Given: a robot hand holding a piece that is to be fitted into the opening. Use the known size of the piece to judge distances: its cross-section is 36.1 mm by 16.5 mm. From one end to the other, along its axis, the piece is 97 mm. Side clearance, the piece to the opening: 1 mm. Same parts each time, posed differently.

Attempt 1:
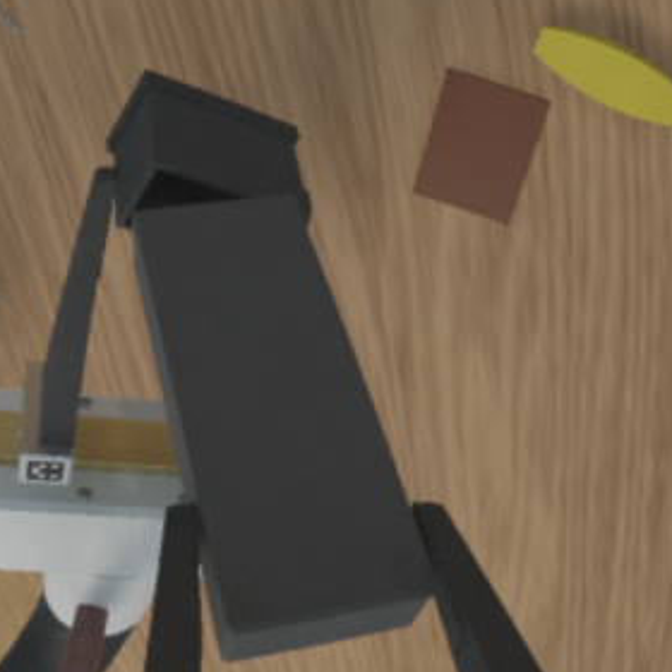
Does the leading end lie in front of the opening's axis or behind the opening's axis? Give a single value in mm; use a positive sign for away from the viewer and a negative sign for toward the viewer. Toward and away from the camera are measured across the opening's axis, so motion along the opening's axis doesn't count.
-6.5
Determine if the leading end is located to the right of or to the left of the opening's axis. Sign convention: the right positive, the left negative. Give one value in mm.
-0.8
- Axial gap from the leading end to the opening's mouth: 8.4 mm

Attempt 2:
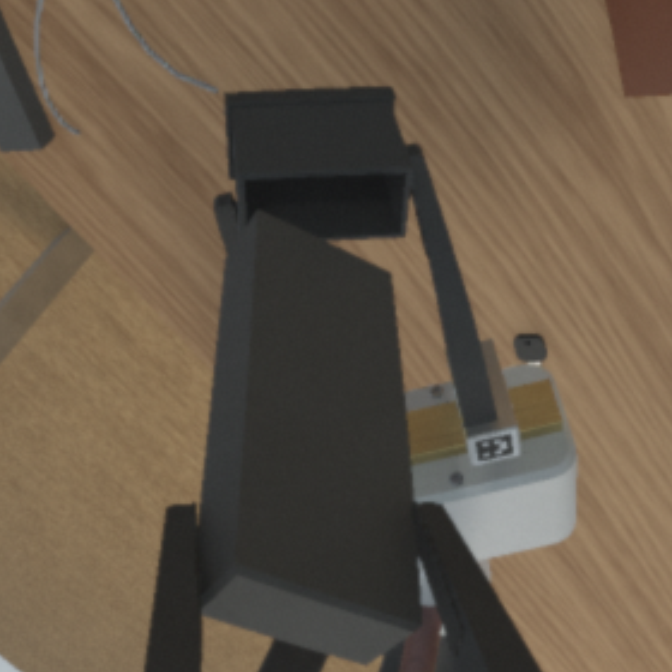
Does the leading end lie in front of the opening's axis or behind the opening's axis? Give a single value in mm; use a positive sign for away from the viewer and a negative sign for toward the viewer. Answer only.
+7.2
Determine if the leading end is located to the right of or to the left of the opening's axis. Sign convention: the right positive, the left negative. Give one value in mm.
-6.3
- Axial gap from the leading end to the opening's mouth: 10.5 mm

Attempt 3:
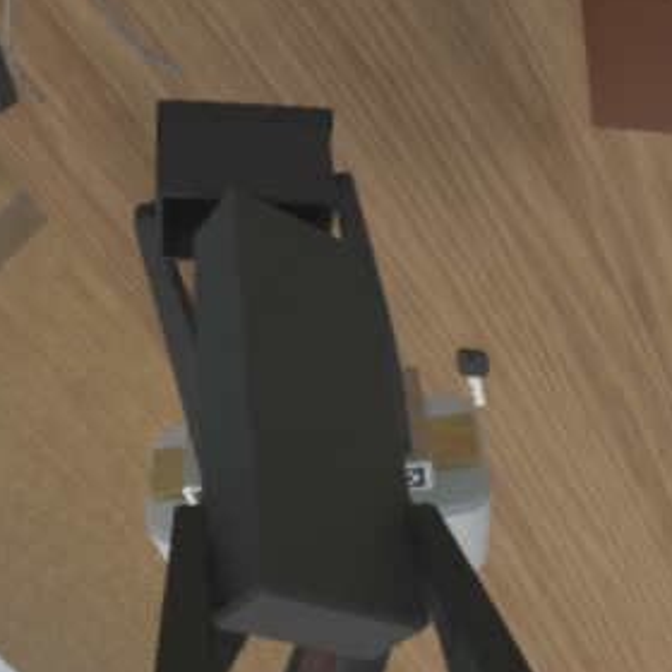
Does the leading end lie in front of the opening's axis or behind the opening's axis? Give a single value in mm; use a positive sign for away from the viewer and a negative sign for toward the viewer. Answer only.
+1.0
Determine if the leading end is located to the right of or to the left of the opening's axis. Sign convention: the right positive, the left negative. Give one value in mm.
+8.0
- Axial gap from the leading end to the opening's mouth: 2.1 mm

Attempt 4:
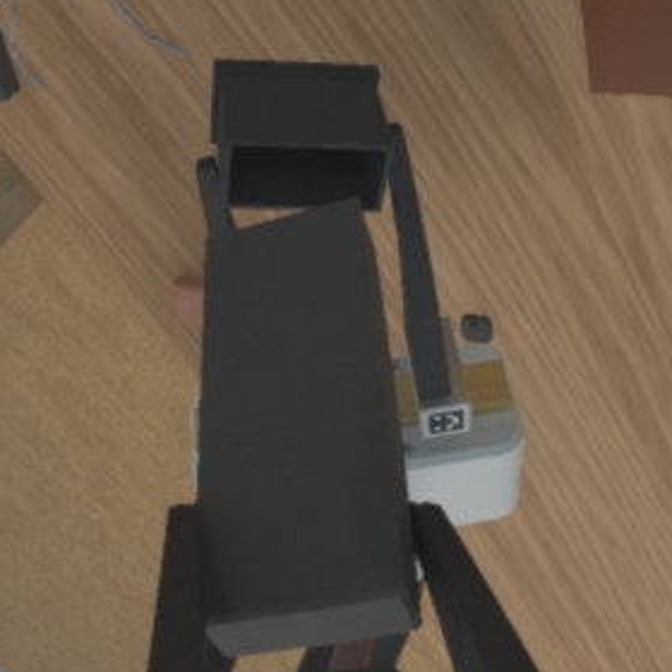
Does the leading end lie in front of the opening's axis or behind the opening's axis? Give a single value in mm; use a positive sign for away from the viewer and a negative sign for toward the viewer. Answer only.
+0.8
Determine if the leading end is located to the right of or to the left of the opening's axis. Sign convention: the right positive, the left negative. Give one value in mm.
-6.1
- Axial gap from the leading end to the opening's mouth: 20.7 mm

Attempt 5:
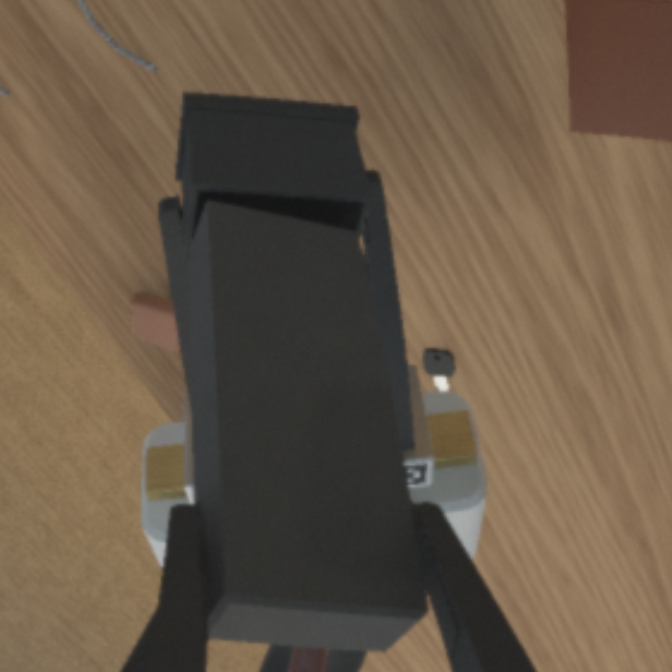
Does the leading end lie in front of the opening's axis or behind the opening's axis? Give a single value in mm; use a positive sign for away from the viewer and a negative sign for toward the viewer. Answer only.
+2.0
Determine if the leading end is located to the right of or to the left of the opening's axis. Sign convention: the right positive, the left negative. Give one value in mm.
-1.3
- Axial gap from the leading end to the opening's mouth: 1.9 mm

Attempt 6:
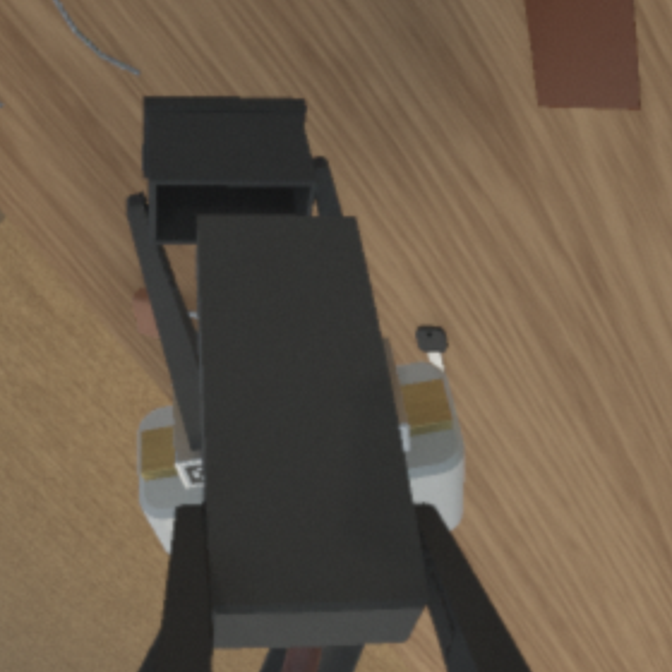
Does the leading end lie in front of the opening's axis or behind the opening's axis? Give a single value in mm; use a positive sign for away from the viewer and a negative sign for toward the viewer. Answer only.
-7.2
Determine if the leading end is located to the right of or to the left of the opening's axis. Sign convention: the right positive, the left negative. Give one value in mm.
+9.3
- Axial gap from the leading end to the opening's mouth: 19.3 mm

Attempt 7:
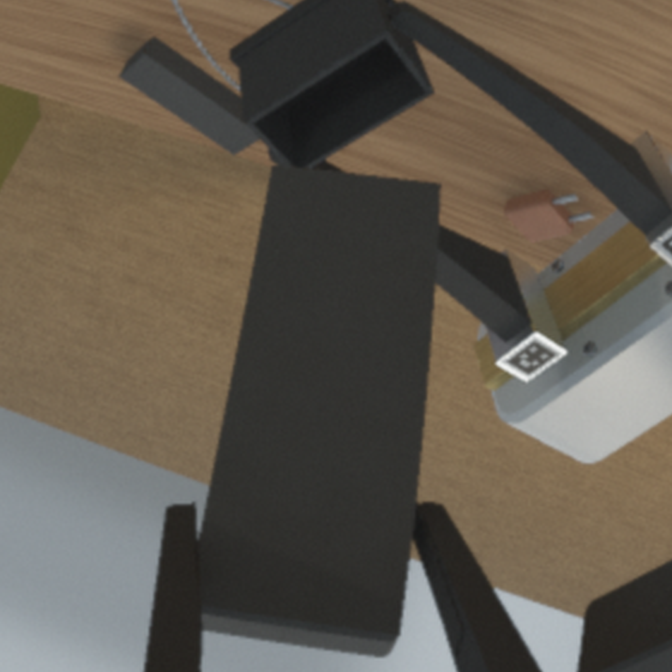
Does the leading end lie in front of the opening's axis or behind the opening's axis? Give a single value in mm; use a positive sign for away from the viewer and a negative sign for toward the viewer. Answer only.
+4.4
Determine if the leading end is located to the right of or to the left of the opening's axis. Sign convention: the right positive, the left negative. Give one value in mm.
-1.1
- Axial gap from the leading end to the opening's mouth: 28.1 mm

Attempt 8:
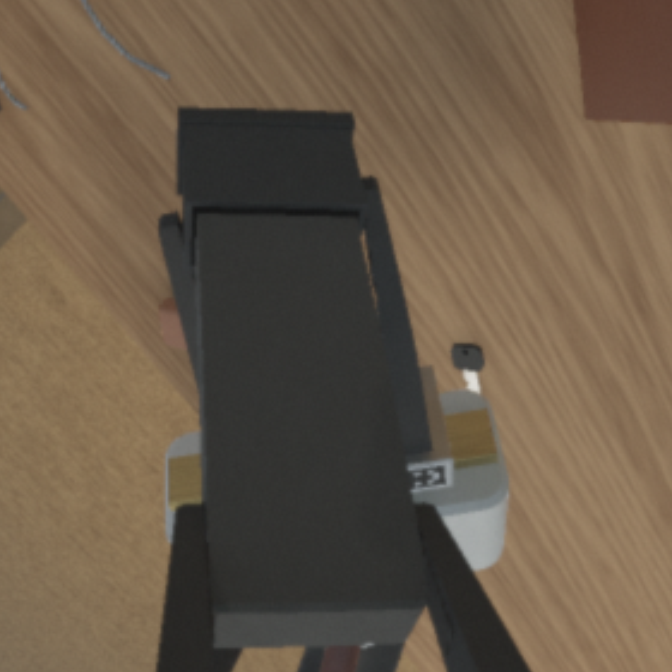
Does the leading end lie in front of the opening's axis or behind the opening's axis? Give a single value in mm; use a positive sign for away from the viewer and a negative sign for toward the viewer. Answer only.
0.0
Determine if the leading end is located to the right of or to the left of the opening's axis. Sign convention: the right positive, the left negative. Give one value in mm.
0.0
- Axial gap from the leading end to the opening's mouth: 0.2 mm
